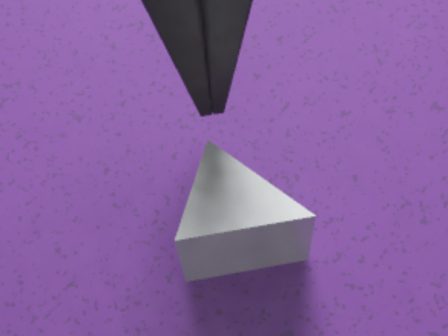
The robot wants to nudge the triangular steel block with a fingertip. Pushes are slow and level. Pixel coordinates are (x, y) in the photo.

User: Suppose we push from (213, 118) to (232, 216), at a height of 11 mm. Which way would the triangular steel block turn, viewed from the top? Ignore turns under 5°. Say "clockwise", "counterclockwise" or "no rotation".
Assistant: counterclockwise
